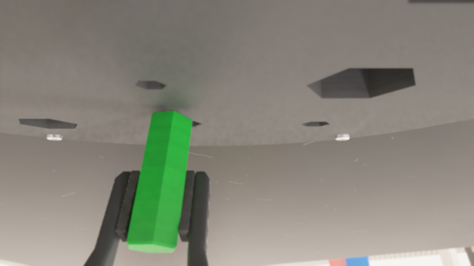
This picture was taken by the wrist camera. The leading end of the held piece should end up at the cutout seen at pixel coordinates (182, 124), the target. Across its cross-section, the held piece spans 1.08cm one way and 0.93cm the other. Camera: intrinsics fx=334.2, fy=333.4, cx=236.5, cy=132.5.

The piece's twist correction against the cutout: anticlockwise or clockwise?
The twist correction is clockwise.
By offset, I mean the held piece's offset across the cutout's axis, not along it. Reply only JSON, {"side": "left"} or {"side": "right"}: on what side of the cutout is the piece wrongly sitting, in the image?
{"side": "left"}
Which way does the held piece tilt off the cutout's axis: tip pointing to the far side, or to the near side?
far side
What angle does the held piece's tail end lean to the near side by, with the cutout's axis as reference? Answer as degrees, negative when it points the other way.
19
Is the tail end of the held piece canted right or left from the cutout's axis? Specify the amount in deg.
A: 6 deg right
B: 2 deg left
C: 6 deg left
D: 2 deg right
C
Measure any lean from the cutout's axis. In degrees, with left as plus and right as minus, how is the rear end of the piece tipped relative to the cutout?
+6°
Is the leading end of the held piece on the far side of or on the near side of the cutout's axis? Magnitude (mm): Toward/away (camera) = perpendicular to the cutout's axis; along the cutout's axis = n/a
13.4 mm to the near side
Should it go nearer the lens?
No
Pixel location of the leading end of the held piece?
(171, 120)
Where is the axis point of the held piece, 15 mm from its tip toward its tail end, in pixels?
(162, 179)
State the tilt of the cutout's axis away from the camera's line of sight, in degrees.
79
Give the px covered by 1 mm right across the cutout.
3.6
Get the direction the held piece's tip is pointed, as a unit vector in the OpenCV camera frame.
[0.04, -0.87, 0.49]
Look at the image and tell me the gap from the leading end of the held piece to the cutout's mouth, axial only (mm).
2.0
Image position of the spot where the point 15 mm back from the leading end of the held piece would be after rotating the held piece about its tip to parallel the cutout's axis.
(169, 184)
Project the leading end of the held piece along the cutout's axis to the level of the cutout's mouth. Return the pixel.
(171, 112)
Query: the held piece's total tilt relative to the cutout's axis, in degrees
20
